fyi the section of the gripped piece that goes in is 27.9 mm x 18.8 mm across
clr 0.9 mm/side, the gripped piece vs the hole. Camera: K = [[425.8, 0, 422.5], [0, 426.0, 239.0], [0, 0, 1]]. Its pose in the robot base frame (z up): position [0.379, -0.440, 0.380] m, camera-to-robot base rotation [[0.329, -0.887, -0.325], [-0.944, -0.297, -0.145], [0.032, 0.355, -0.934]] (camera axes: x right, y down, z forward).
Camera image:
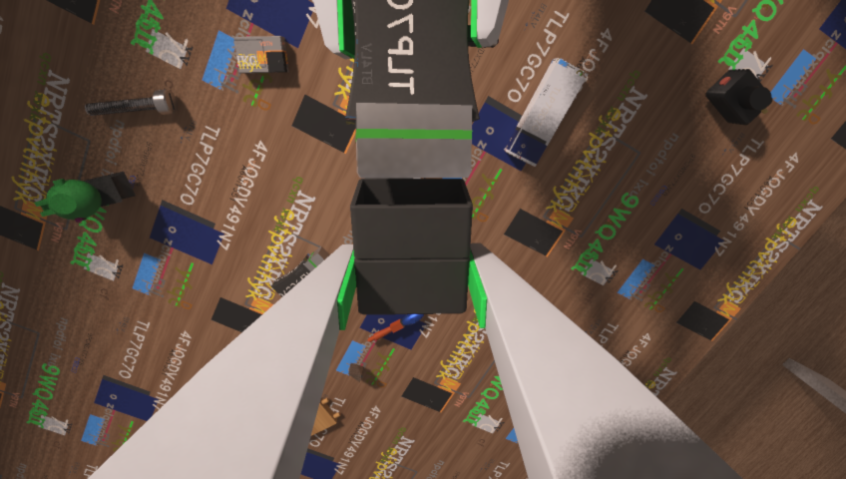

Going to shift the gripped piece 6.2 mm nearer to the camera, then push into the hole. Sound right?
No. That move goes the wrong way. Tilt the gripped piece's back end 18 deg nearer to the camera, pivoting on its leading end. Turn it 8 deg clockwise, as seen from its back end. Move the gripped piece 6.2 mm further from the camera. Then push it straight in.

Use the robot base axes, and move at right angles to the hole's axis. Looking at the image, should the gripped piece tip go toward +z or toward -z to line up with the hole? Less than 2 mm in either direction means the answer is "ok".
-z

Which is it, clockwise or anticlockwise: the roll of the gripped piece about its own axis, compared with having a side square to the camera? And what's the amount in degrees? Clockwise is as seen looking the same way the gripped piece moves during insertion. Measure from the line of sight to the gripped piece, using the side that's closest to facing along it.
8 deg anticlockwise

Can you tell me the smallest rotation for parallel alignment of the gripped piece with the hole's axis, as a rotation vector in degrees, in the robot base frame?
[6, -17, 0]

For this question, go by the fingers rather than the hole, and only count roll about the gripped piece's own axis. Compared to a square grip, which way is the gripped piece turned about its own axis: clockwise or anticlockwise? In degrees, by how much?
27 deg anticlockwise

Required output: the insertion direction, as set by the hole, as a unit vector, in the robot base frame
[-0.94, -0.33, -0.10]

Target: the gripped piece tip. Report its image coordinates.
(410, 177)

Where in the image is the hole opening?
(411, 190)

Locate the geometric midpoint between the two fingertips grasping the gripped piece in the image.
(409, 49)

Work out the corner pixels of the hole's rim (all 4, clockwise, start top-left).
(362, 179), (459, 178), (467, 204), (355, 204)

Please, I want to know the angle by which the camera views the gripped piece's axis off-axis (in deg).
89

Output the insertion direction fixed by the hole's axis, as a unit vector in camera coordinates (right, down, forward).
[0.00, 0.89, 0.45]

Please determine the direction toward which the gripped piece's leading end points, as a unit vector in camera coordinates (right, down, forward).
[0.00, 0.99, 0.16]

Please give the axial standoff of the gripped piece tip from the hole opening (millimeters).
6.0

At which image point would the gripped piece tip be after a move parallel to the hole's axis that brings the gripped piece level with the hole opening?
(410, 198)

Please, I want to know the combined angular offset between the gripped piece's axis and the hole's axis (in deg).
18
